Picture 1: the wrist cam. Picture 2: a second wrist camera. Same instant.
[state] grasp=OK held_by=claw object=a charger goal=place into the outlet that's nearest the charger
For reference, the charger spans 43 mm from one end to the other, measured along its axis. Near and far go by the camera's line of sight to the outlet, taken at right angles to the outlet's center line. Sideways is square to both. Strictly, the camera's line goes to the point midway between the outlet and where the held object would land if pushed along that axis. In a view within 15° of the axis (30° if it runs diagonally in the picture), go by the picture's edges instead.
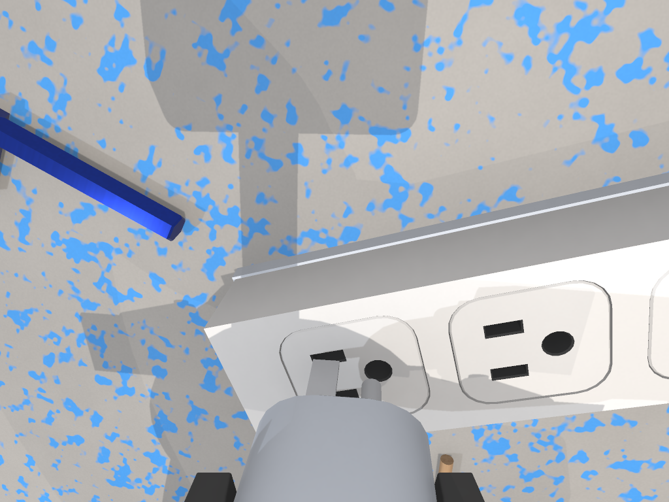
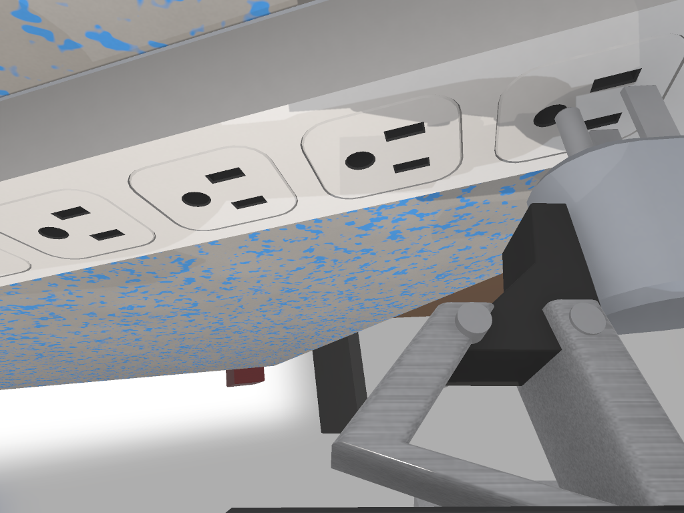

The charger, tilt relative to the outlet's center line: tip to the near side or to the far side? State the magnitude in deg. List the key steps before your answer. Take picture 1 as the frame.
If it were straight, the charger would be seen about 44° from end-on
It's seen about 44° from end-on
Its back end leans 44 - 44 = 0°
Answer: 0 degrees
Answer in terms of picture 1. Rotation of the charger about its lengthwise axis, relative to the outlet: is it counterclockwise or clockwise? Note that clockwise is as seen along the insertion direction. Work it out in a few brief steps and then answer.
Across its tip, its midline runs from (314, 380) to (380, 385)
Matched to the outlet, that would run from (315, 387) to (380, 378)
So it's rolled about 16° clockwise
Answer: Clockwise
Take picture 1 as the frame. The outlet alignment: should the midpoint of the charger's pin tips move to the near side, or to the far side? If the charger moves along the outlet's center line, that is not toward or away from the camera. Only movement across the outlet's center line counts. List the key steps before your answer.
Picture 1: tip at (347, 382), outlet at (355, 374)
Picture 2: tip at (594, 111), outlet at (580, 109)
Let g be the gap along the axis, d the offset away from picture 1's camera, and s the offset to the right in picture 1
s ≈ -1.7 mm
In picture 1 it looks 2.1 mm out along the axis: 0.68 g + 0.73 d + 0.01 s = 2.1
In picture 2 it looks 1.7 mm out along the axis: 0.83 g - 0.42 d - 0.36 s = 1.7
Solving: g = 1.9 mm, d = 1.1 mm
Answer: Near side
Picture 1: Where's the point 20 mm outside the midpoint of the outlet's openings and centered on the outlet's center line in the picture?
(350, 444)
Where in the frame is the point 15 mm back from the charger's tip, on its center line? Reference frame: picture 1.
(342, 434)
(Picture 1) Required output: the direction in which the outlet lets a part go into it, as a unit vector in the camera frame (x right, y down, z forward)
[0.10, -0.43, 0.90]
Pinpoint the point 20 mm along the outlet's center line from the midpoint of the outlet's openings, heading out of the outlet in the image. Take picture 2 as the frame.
(612, 190)
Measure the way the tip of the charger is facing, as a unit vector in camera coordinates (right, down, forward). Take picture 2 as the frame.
[-0.10, -0.91, 0.41]
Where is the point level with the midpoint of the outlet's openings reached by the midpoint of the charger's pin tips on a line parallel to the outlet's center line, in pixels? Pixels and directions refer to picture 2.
(591, 104)
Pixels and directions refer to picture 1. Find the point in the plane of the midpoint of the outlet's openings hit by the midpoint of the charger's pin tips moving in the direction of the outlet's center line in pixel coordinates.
(347, 377)
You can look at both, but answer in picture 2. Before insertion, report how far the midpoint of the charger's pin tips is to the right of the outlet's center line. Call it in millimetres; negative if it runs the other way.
2.1
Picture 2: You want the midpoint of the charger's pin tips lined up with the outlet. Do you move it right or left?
Left
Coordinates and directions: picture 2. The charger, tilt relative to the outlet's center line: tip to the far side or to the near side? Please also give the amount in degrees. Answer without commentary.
0 degrees
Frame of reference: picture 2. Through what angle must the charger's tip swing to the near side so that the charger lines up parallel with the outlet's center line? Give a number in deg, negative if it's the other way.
0
